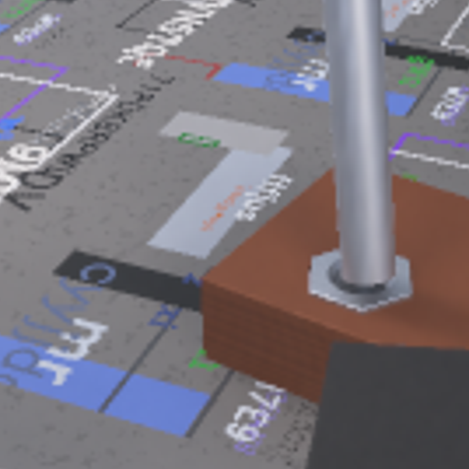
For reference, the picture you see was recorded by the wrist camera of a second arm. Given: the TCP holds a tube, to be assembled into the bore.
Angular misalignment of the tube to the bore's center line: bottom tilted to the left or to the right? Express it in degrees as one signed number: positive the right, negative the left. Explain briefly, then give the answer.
Bottom at (369, 274)
50 mm back along its center line: (358, 99)
If it were straight, that would be at (378, 115)
The difference has a component of 21.4 px to the left
At about 3.83 px/mm, that's 21.4 / 3.83 = 5.6 mm
Its tail end leans asin(5.6 / 50) = 6° that way, so its bottom points to the right
Answer: 6
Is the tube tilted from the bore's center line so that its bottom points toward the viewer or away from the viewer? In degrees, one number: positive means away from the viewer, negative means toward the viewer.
-14
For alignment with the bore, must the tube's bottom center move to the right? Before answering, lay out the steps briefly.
Bottom at (369, 274), bore at (360, 274)
Gap along the axis ≈ 4.4 mm
Pushed straight in, it lands at (368, 287)
Its miss has a component of 8.4 px to the right
Scale that way ≈ 3.53 px/mm
Offset = 8.4 / 3.53 = 2.4 mm
Answer: No
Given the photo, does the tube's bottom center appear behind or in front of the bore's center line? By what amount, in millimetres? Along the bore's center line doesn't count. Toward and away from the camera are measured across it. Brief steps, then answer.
Bottom at (369, 274), bore at (360, 274)
Gap along the axis ≈ 4.4 mm
Pushed straight in, it lands at (368, 287)
Its miss has a component of 12.4 px toward the viewer
Scale that way ≈ 2.05 px/mm
Offset = 12.4 / 2.05 = 6.0 mm
Answer: In front, 6.0 mm
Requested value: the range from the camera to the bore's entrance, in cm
33.8 cm
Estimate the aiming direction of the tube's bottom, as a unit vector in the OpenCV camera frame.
[0.04, 0.92, 0.38]
